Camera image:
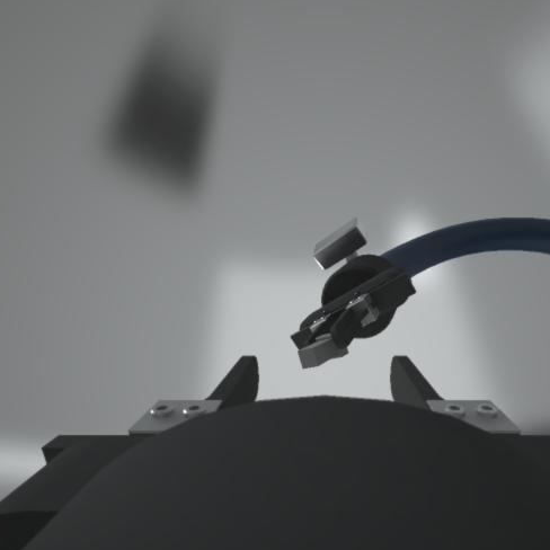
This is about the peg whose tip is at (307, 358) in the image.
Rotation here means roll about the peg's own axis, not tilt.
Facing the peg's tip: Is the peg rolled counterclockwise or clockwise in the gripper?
Clockwise
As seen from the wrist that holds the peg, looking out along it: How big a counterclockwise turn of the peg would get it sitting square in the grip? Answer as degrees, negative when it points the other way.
-13
